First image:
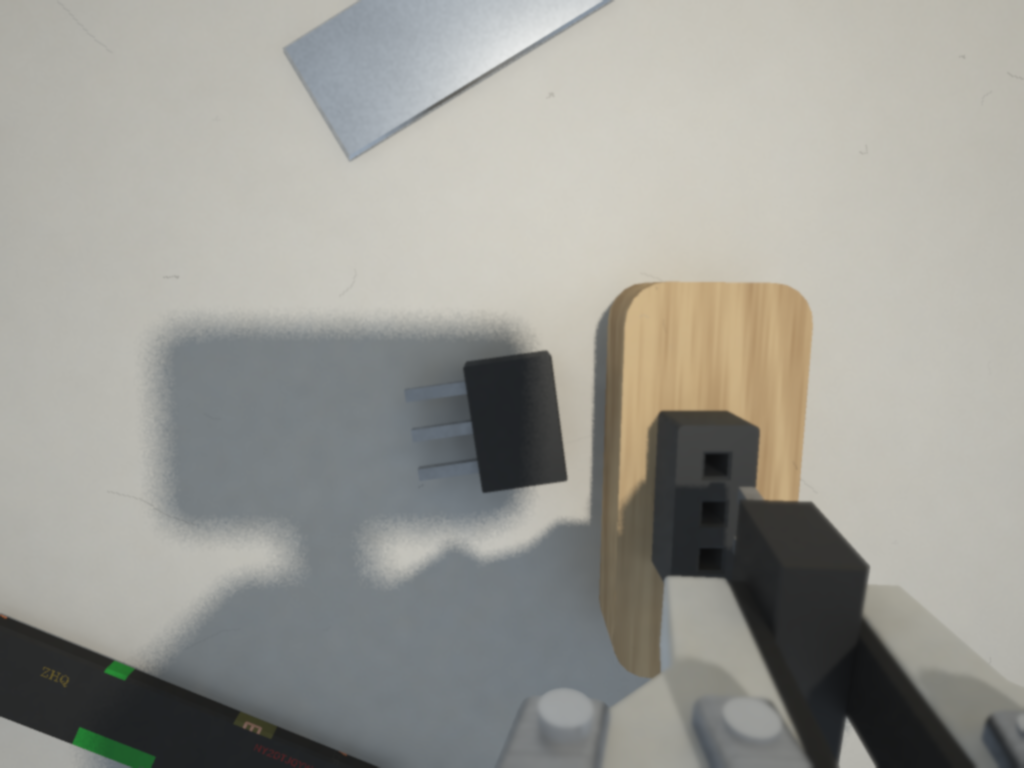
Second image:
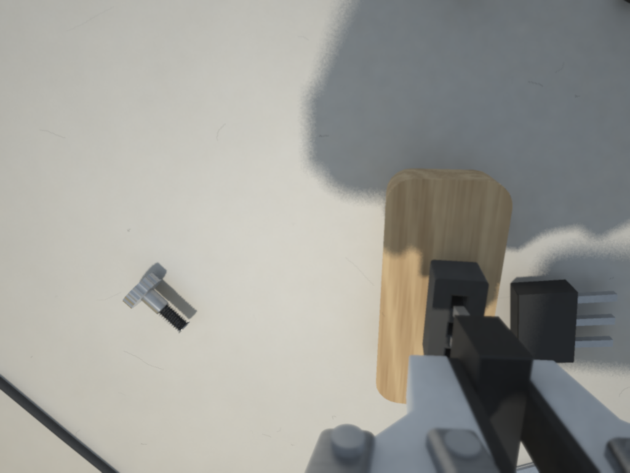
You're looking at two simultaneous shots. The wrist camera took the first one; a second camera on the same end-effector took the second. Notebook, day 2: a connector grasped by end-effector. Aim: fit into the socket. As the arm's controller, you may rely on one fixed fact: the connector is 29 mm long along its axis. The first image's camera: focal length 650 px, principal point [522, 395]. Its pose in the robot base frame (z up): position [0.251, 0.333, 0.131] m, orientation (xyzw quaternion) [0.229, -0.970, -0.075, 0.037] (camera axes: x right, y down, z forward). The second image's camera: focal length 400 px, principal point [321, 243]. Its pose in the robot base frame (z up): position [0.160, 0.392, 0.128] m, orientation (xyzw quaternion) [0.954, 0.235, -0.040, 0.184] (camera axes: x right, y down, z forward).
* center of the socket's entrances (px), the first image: [714, 513]
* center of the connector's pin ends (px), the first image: [741, 544]
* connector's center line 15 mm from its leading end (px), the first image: [771, 599]
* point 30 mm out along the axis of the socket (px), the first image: [798, 601]
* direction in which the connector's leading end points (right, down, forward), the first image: [0.06, -0.25, 0.97]
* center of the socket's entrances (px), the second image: [455, 330]
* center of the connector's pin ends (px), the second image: [455, 341]
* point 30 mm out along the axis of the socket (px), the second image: [478, 411]
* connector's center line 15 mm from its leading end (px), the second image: [473, 375]
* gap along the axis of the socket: 8.3 mm
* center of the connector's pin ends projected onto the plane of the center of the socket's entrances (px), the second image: [450, 323]
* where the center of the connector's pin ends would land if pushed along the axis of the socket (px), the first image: [722, 524]

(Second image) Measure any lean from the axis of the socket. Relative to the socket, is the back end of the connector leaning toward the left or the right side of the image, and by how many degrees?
Toward the right side, 7 degrees

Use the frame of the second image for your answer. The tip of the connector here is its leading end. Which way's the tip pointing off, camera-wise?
Away from the camera.

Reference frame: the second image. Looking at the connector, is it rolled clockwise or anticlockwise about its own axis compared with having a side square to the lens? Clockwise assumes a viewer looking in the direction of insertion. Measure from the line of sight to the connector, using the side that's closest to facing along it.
clockwise

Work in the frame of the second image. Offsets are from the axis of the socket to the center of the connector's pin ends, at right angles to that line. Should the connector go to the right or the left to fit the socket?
It should go to the right.

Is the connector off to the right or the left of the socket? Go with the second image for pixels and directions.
It's off to the left.

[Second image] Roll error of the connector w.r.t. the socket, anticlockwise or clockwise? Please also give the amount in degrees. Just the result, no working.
0°

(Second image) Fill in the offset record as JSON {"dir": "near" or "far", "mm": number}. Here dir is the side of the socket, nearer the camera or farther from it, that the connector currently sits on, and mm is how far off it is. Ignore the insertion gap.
{"dir": "near", "mm": 2.2}

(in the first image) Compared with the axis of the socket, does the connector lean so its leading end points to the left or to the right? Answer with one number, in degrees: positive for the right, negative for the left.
6

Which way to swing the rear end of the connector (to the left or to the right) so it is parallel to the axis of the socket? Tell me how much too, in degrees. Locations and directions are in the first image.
6° right

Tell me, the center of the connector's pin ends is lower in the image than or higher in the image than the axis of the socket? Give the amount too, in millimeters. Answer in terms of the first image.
1.8 mm lower
